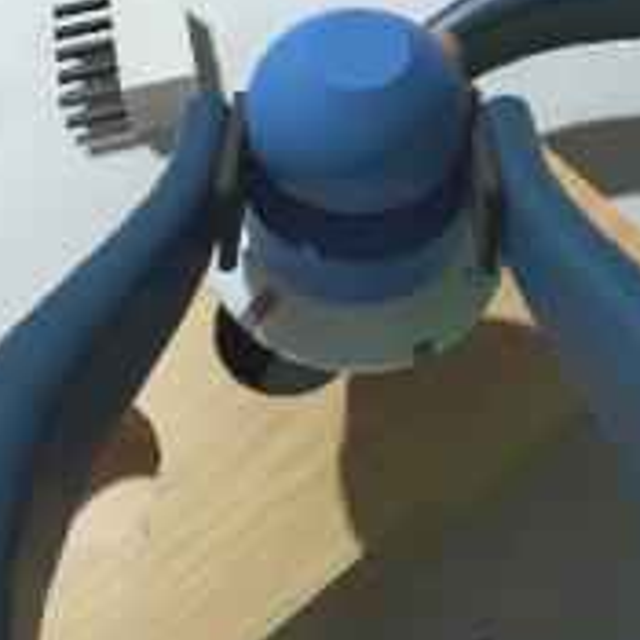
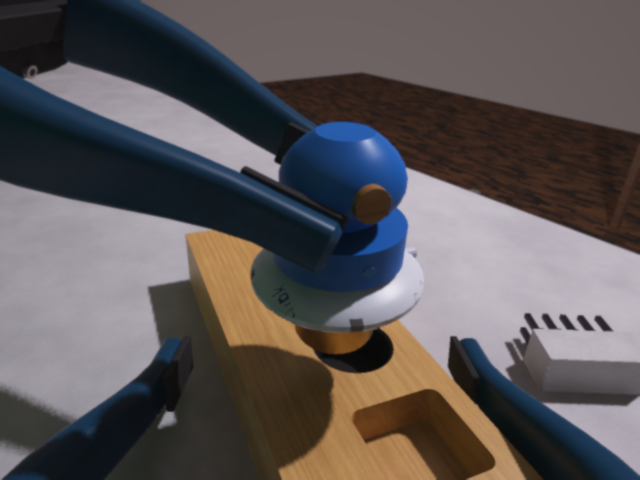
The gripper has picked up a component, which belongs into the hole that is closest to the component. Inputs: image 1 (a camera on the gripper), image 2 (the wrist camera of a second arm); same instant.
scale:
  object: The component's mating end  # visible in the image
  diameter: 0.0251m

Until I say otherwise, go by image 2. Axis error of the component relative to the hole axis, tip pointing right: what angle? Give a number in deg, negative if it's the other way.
0
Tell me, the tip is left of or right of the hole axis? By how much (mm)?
6.9 mm left
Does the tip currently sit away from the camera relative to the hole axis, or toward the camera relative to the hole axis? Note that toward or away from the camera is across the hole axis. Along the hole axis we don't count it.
toward
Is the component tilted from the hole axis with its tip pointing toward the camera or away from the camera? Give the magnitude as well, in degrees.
3° away
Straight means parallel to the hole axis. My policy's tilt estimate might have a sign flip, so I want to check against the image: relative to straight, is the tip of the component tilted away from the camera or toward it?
The tip is tilted away from the camera.
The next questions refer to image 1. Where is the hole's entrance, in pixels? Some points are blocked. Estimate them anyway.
(289, 322)
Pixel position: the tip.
(355, 296)
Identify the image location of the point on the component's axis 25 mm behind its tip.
(356, 212)
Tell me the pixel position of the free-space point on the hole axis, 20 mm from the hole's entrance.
(280, 263)
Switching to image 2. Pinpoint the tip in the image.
(333, 327)
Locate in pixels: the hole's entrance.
(352, 344)
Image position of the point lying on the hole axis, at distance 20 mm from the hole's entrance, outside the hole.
(357, 298)
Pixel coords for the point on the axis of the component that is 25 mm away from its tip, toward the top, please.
(337, 262)
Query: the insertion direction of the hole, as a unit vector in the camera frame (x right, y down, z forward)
[-0.04, 0.88, 0.47]
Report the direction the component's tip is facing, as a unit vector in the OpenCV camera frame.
[-0.03, 0.86, 0.51]
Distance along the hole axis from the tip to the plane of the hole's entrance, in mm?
16.6 mm
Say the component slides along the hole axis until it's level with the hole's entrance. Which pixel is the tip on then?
(330, 366)
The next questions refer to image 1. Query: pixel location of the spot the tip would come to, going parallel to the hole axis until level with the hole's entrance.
(359, 345)
